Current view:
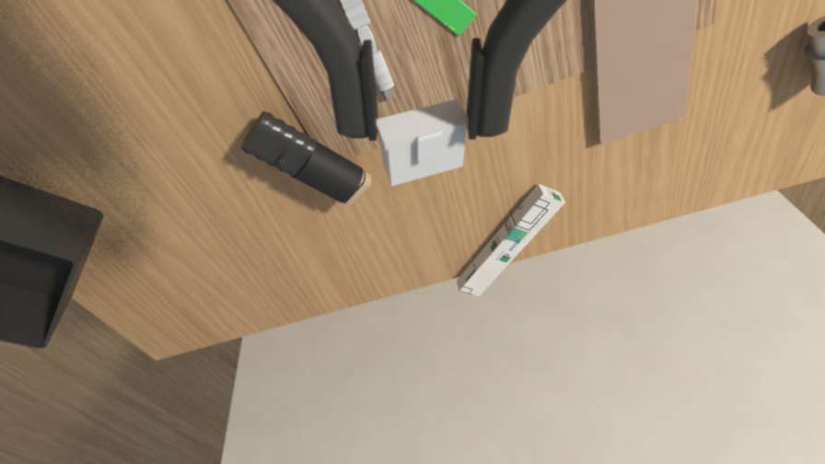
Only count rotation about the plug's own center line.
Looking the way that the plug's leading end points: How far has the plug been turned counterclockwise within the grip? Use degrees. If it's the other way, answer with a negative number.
19
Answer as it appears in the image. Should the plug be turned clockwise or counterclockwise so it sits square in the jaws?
Clockwise
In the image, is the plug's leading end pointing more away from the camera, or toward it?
Away
